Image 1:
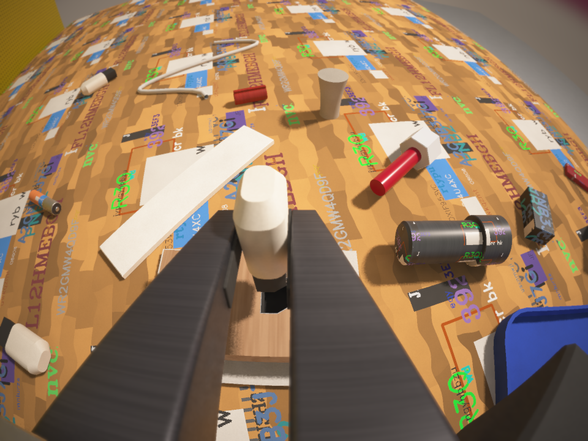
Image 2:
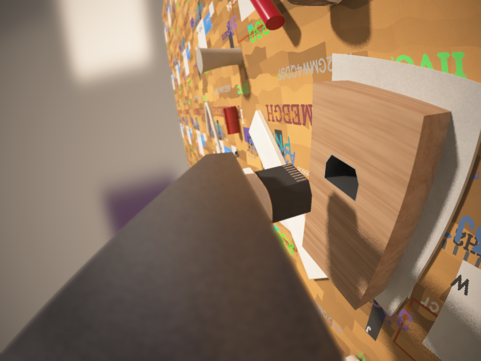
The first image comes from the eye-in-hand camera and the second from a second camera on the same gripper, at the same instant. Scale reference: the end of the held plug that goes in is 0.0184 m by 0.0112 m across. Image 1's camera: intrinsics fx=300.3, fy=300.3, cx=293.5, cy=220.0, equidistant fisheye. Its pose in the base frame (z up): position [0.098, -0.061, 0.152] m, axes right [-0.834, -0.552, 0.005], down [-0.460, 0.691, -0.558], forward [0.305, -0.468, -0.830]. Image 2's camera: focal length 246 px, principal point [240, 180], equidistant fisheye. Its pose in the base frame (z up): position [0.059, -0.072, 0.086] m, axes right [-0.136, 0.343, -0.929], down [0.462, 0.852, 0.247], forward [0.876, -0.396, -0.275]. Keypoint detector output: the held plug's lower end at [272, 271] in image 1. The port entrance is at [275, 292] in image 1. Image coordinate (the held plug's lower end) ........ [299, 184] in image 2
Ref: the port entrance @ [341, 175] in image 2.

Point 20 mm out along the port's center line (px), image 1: [272, 274]
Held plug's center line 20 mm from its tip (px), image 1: [267, 242]
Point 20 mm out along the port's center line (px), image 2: [298, 189]
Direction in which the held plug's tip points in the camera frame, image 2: [0.95, -0.23, 0.19]
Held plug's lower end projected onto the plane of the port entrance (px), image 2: [336, 172]
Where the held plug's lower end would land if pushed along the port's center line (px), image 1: [274, 287]
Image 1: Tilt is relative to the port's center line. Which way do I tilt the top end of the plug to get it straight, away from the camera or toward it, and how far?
Toward the camera, 5 degrees
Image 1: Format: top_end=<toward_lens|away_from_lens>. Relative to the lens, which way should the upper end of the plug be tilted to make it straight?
top_end=toward_lens
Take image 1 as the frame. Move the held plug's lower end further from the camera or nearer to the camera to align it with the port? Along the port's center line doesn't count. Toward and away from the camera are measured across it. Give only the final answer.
Nearer
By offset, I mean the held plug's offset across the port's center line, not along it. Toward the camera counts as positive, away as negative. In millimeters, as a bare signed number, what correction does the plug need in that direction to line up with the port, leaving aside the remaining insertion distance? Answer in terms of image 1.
2.5
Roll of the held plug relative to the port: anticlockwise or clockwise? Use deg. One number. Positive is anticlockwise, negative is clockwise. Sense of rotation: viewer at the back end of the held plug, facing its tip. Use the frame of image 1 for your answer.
0
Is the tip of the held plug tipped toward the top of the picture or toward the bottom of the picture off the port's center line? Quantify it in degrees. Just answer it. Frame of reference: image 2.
Down, 2°
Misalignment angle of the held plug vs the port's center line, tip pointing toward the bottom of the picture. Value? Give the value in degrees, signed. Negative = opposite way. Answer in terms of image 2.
+2
